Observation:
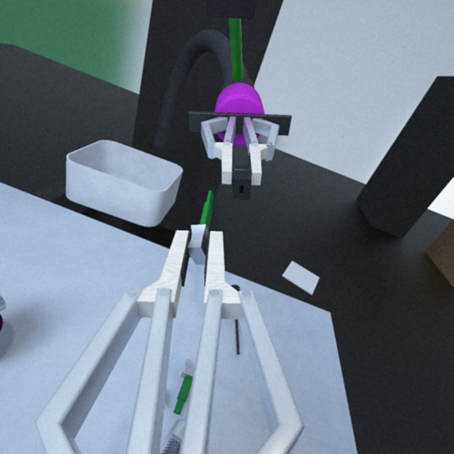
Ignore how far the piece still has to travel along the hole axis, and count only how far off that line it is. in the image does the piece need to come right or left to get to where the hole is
right
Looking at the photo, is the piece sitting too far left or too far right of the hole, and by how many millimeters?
Too far left, 23.6 mm
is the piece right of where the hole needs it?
no
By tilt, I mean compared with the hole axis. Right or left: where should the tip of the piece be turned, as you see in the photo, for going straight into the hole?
left
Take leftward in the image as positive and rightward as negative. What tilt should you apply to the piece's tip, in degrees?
5°
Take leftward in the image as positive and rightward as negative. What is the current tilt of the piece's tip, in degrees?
-5°
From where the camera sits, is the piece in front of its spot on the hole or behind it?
in front
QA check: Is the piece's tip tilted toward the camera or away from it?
The tip is tilted 11° toward the camera.
